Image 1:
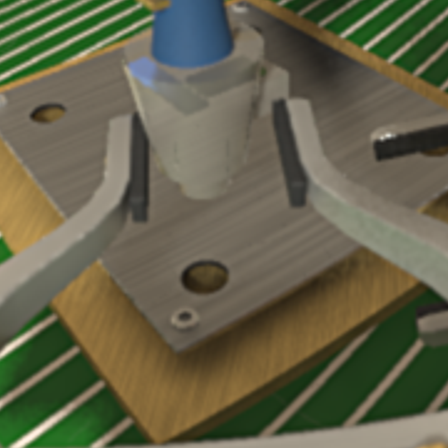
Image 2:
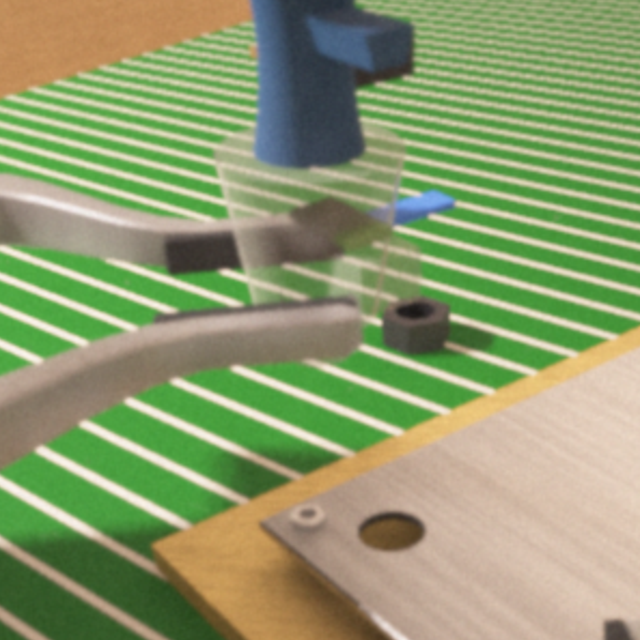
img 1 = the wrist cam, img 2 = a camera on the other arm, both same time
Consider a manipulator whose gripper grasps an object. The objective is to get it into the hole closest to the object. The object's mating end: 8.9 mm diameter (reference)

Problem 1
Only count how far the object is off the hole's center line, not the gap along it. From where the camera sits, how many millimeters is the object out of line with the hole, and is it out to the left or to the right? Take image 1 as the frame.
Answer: 2 mm, to the right
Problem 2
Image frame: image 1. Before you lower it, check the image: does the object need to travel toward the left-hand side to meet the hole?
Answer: Yes
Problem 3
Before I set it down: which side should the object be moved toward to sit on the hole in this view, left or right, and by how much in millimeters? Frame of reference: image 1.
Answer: Left, 2 millimeters
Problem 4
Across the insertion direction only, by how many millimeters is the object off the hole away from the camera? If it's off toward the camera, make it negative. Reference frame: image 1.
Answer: -9 mm
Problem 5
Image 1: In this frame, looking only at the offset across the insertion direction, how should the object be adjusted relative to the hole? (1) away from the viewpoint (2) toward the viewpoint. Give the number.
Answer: 1
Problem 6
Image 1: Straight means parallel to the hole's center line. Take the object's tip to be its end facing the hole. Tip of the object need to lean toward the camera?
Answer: No
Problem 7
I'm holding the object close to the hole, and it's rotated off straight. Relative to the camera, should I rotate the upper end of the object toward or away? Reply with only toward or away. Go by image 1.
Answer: toward
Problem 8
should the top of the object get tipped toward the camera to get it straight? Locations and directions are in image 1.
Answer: yes
